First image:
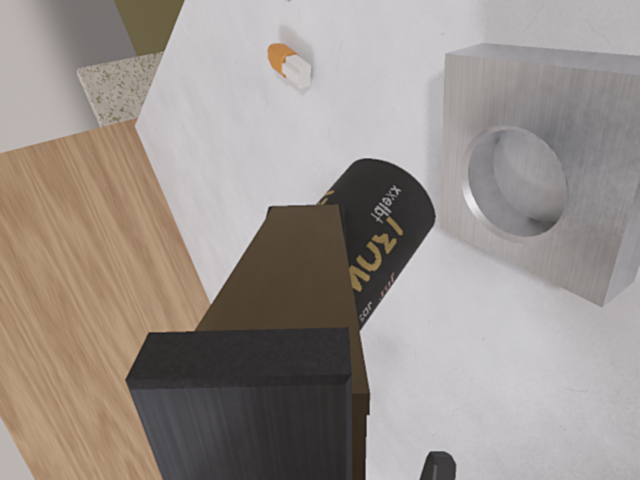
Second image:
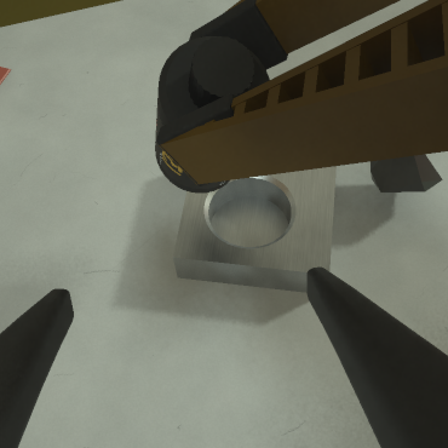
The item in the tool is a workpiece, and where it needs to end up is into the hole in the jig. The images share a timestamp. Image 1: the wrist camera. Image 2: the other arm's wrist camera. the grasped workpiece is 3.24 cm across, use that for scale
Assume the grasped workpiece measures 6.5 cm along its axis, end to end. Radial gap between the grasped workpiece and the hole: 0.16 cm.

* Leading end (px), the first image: (392, 194)
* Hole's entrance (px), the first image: (508, 186)
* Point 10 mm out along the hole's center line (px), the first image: (488, 197)
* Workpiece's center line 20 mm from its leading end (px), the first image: (357, 239)
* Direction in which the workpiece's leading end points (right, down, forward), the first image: [0.58, -0.71, 0.39]
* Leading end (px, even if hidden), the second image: (198, 152)
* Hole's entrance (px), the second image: (249, 208)
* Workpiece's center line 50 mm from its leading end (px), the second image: (215, 92)
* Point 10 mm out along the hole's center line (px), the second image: (250, 194)
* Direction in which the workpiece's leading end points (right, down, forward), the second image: [-0.15, 0.08, 0.99]
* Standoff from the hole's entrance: 30.7 mm
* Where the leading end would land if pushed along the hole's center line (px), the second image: (203, 200)
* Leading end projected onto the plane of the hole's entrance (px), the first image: (459, 164)

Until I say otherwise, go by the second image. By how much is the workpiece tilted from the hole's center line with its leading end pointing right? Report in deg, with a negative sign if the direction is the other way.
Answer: -9.4

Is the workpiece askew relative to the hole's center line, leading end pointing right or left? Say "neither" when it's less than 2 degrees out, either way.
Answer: Left

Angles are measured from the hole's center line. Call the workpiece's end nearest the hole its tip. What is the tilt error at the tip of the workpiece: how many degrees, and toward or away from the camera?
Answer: 21.7° away from the camera

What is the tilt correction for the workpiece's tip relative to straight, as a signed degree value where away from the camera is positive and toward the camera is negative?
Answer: -21.7°

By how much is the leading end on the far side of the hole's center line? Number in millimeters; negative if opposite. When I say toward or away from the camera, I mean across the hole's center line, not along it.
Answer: +5.4

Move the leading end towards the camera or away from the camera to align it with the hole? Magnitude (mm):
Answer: Towards, 5.4 mm

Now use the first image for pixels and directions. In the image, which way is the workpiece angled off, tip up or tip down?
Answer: Tip up

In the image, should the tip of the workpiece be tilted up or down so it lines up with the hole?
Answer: down
